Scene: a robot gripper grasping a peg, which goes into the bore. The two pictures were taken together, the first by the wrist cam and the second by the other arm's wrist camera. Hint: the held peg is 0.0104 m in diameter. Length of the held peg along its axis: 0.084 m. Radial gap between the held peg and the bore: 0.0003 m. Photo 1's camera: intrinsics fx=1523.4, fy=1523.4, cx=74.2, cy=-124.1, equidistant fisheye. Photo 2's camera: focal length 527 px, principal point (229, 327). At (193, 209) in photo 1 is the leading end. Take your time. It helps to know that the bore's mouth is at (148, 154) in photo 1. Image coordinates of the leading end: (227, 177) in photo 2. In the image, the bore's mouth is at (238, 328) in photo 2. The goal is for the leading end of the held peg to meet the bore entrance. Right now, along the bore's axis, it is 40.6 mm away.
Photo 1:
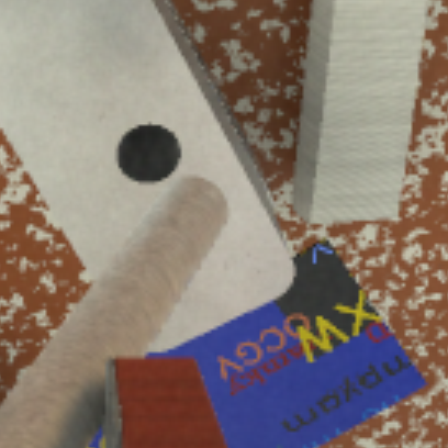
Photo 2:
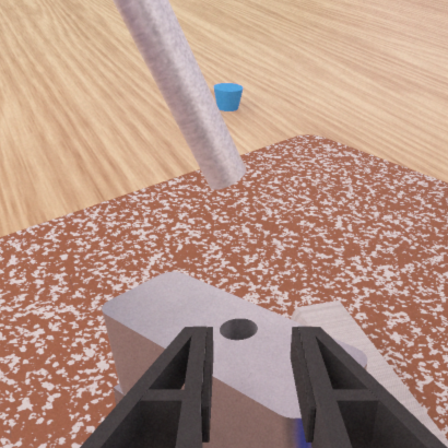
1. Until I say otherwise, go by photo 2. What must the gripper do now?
Swing the peg's rear end 21° right and 5° to the far side, pivoting on its leading end. Shift the peg 9.5 mm to the near side. Then push it straight in.
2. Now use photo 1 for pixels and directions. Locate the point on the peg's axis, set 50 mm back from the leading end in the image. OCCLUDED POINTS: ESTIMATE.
(77, 379)
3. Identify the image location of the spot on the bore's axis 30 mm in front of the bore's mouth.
(166, 233)
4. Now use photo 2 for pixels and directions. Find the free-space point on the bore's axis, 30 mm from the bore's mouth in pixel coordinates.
(231, 231)
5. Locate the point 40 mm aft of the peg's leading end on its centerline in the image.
(148, 15)
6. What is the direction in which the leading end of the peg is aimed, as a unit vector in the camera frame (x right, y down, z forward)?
[0.42, 0.69, 0.59]
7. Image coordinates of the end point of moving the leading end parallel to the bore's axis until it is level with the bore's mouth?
(236, 311)
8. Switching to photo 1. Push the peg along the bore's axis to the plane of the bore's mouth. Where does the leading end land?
(165, 104)
